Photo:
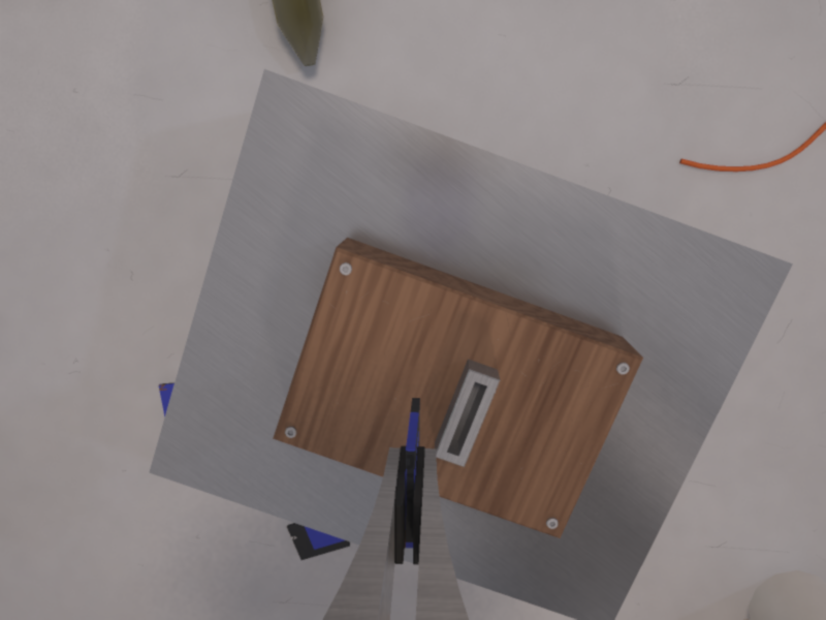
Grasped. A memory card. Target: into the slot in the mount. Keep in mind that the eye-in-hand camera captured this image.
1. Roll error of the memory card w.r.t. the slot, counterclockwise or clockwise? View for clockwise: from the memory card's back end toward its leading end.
Counterclockwise
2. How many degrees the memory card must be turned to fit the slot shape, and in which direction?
19° clockwise
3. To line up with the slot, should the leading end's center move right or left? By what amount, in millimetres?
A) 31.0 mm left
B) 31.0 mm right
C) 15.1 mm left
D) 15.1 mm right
D
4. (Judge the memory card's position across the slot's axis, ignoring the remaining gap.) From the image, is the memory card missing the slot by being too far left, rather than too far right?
Yes
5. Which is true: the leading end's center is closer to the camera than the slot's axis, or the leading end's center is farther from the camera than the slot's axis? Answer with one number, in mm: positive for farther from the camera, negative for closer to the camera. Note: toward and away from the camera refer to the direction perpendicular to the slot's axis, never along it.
-10.2
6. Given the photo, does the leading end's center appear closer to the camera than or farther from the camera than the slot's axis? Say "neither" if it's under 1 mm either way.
Closer
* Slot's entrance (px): (466, 419)
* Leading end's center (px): (415, 439)
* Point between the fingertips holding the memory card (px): (412, 473)
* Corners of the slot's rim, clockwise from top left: (474, 381), (487, 386), (458, 456), (446, 452)
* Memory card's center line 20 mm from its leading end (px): (412, 474)
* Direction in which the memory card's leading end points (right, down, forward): [0.04, -0.23, 0.97]
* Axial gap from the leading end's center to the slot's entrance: 38.6 mm
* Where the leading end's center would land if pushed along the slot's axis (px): (420, 390)
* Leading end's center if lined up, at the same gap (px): (471, 475)
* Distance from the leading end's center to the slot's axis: 18.2 mm
